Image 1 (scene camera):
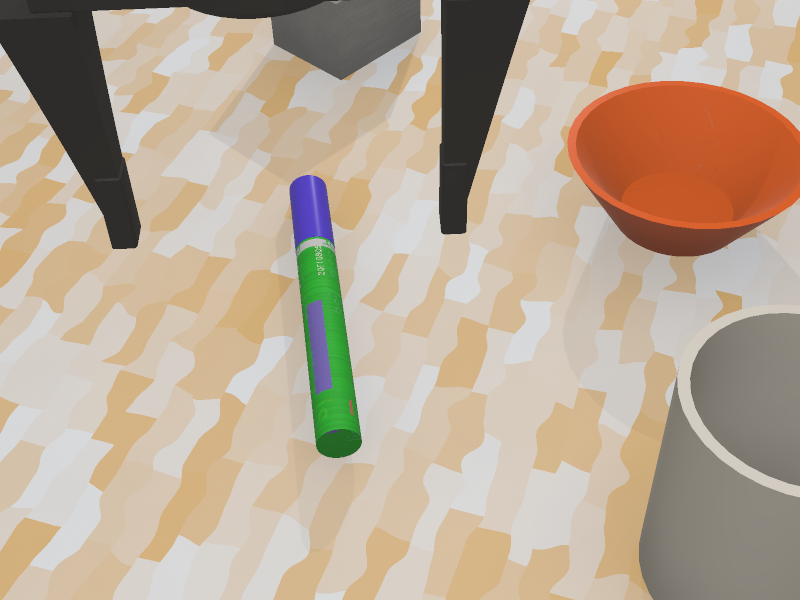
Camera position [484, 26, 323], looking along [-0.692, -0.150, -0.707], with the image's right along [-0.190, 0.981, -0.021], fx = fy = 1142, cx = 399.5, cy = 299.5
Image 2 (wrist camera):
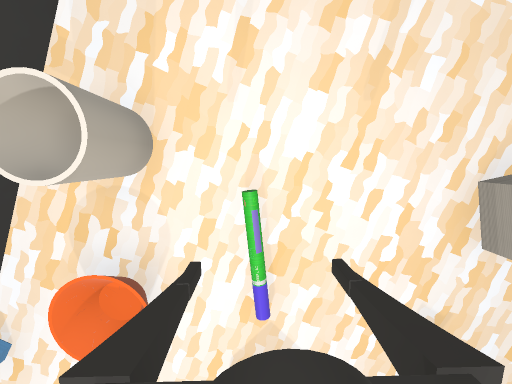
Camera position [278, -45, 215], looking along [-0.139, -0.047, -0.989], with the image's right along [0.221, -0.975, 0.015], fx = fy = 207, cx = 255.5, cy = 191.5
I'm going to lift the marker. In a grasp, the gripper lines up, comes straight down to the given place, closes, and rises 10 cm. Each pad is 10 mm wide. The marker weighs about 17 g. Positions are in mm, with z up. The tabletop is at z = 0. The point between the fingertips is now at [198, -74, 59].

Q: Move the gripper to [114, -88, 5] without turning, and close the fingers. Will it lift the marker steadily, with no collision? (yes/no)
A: yes
